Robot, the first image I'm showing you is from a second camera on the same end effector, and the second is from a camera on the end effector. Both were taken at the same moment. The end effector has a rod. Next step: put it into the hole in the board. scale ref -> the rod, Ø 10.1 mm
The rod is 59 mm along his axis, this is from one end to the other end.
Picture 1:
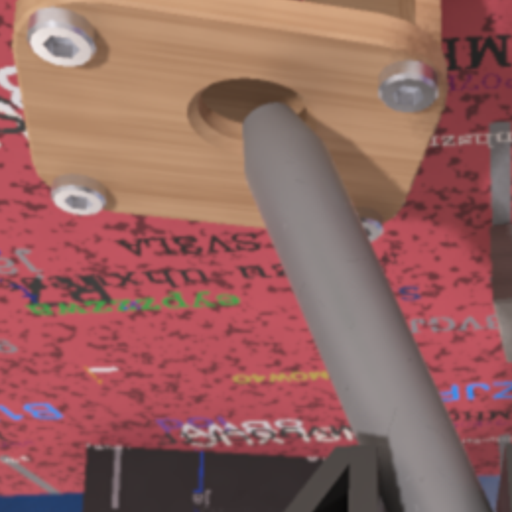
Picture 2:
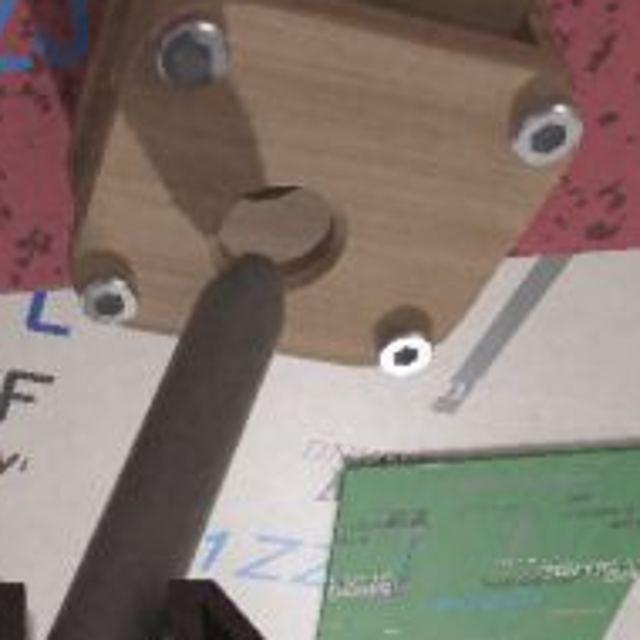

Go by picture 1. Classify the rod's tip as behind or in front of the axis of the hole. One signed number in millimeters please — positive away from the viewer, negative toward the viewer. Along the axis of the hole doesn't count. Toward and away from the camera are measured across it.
-3
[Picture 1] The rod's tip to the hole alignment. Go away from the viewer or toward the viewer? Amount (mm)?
away, 3 mm
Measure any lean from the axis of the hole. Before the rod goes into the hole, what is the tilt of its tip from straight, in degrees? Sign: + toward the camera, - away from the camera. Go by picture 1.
-5°
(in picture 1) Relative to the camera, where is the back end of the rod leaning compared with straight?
Toward the camera
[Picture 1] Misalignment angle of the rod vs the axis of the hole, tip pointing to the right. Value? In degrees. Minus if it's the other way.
-21
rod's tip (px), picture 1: (268, 122)
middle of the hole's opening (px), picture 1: (252, 119)
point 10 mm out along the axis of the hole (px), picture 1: (250, 194)
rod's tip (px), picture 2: (256, 275)
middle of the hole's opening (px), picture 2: (277, 241)
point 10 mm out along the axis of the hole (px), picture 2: (287, 306)
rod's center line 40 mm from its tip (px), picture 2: (138, 558)
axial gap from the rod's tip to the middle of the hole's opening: 2 mm
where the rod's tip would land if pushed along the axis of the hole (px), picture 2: (254, 261)
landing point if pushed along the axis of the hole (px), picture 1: (268, 105)
